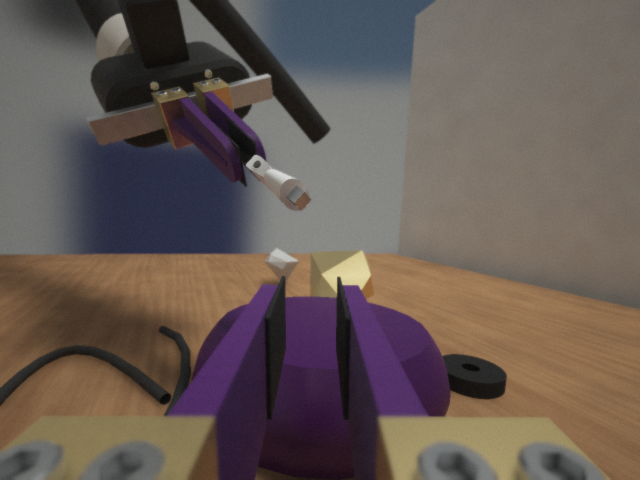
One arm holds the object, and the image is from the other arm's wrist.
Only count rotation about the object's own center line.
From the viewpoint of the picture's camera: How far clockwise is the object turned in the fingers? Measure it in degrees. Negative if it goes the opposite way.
-29
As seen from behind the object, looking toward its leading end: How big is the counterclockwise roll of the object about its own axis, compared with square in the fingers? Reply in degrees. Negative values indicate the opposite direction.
-29
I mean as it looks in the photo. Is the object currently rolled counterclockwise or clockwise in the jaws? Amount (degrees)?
Counterclockwise, 29 degrees
